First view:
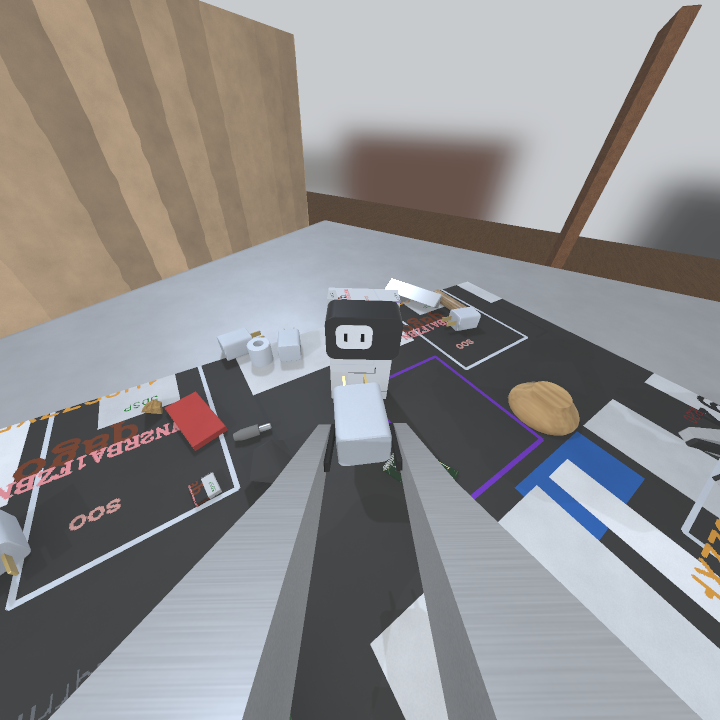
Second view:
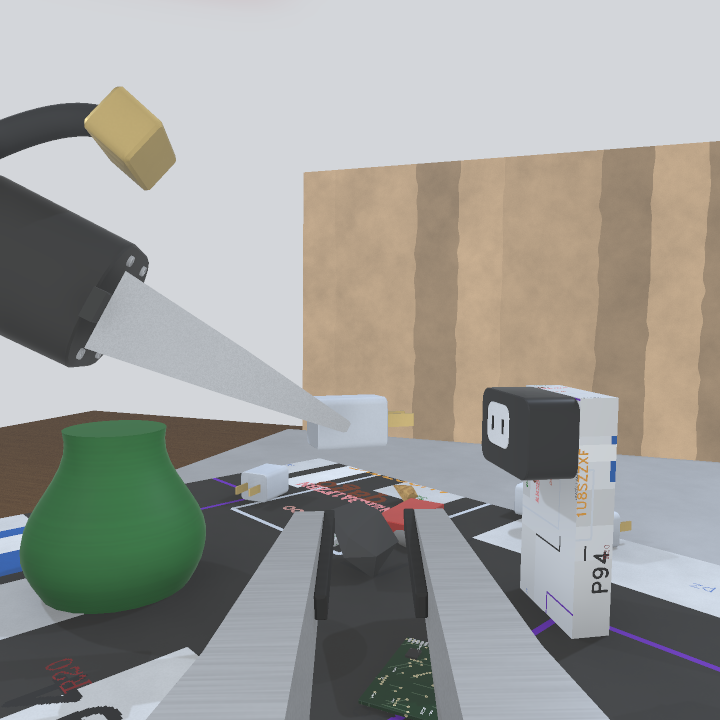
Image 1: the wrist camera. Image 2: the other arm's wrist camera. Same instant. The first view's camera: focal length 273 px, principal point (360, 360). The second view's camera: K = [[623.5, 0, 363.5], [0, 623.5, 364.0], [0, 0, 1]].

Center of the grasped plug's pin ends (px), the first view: (354, 378)
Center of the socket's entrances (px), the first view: (354, 337)
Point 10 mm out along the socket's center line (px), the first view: (354, 346)
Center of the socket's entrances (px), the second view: (497, 424)
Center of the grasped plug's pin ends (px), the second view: (409, 418)
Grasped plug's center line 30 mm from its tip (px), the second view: (351, 420)
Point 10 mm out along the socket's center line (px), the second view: (479, 425)
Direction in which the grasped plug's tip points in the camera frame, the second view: [0.96, -0.02, 0.29]
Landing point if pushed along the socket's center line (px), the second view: (498, 416)
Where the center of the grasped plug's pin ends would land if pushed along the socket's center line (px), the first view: (354, 333)
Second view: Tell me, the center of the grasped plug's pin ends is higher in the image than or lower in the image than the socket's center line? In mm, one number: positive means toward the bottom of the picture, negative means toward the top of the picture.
-4.3
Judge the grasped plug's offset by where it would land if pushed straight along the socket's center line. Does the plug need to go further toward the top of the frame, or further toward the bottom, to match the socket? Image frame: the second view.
Further toward the bottom
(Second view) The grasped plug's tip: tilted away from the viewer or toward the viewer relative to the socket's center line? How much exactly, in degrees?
Away, 6.1°
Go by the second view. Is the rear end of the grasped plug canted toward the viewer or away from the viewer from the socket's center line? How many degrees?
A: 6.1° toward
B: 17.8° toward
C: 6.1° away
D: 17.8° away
A
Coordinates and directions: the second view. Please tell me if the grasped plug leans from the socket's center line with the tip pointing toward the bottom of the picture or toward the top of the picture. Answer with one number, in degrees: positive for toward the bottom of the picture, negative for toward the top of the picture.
-1.3
